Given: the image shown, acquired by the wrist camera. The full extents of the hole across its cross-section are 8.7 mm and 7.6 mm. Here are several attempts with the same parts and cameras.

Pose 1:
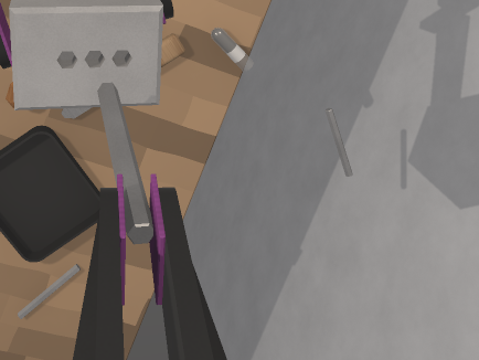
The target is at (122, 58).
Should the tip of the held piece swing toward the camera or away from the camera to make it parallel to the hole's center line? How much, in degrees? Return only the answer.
away, 6°
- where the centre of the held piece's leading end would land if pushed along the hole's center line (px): (104, 79)

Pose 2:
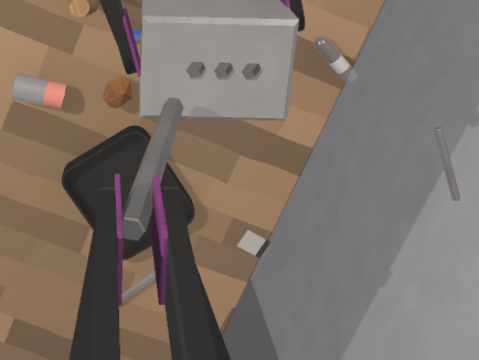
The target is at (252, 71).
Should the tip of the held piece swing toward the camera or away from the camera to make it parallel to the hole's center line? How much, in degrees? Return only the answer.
toward, 4°
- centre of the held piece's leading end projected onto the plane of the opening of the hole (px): (172, 98)

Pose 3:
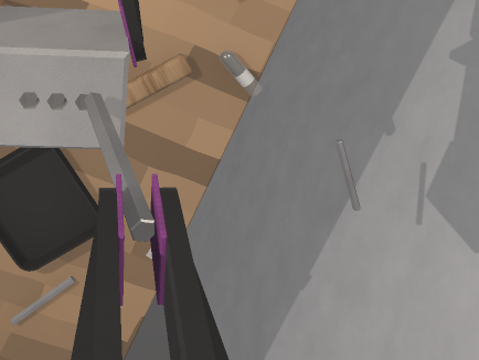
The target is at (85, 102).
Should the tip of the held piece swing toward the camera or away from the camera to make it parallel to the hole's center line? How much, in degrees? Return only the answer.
0°
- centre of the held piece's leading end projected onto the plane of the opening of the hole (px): (93, 96)

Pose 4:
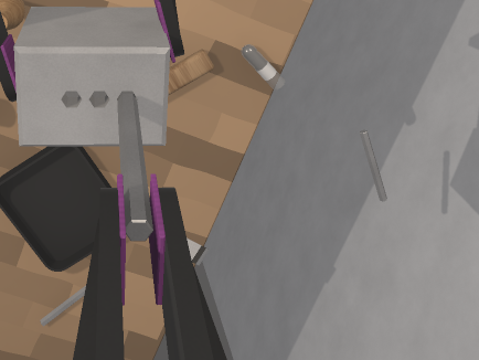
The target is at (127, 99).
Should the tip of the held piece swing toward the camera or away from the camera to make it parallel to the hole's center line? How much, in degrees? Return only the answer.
0°
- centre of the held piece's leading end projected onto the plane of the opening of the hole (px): (127, 99)

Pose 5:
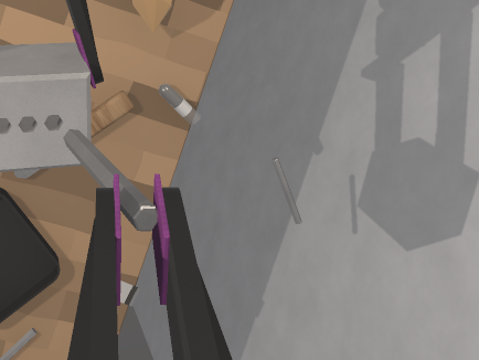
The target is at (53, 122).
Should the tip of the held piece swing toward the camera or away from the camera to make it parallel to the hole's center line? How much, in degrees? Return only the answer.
toward, 5°
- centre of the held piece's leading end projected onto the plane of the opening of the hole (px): (67, 115)

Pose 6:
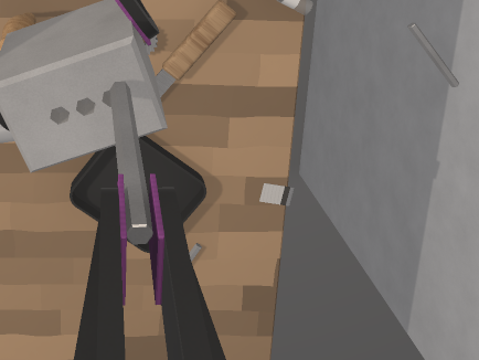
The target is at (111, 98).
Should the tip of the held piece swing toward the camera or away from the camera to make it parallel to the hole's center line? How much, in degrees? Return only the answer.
away, 3°
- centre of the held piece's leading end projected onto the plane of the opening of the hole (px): (119, 87)
